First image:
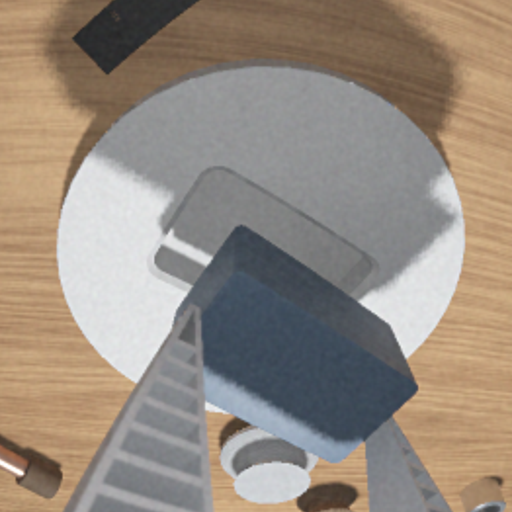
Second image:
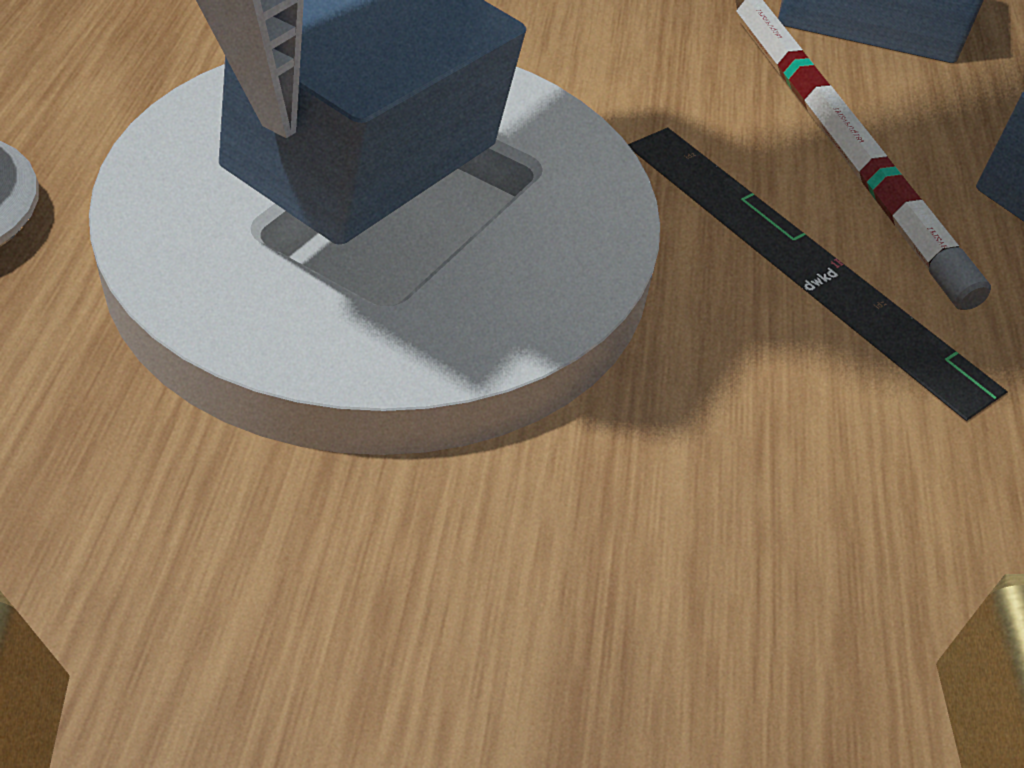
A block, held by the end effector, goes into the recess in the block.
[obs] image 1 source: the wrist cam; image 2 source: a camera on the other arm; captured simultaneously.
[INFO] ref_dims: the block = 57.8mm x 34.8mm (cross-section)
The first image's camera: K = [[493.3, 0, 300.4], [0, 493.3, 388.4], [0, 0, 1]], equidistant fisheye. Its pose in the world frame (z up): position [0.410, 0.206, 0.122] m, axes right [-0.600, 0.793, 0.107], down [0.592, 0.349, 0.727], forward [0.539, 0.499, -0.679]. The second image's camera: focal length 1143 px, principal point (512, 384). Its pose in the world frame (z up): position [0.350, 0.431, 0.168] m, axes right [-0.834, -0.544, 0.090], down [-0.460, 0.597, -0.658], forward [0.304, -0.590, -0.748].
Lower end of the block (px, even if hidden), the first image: (286, 319)
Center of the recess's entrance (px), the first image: (265, 266)
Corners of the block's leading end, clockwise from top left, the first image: (239, 223), (391, 327), (323, 397), (175, 314)
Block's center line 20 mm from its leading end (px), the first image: (291, 357)
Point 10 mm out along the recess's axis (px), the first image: (267, 284)
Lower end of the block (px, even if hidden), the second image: (364, 152)
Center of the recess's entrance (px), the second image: (402, 196)
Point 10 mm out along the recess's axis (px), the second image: (403, 163)
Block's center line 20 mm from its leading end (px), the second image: (377, 76)
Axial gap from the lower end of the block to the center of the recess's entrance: 16.4 mm
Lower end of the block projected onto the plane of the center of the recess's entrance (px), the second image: (364, 209)
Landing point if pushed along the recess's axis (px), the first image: (281, 288)
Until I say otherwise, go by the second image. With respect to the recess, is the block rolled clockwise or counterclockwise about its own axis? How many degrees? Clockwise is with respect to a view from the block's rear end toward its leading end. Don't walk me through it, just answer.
2° clockwise
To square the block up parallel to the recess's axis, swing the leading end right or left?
Right
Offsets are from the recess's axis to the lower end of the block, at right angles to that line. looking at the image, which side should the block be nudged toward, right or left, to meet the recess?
right
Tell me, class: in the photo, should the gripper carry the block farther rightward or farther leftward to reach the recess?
It should carry it farther rightward.
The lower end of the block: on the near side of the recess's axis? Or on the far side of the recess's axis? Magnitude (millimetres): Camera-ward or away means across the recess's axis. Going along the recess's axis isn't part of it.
4.9 mm to the near side
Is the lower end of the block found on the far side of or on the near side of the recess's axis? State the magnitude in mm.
4.9 mm to the near side
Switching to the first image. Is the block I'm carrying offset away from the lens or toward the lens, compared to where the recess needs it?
It's offset away from the lens.
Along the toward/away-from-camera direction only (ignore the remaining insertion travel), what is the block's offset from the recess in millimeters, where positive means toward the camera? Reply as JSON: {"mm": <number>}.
{"mm": -9.2}
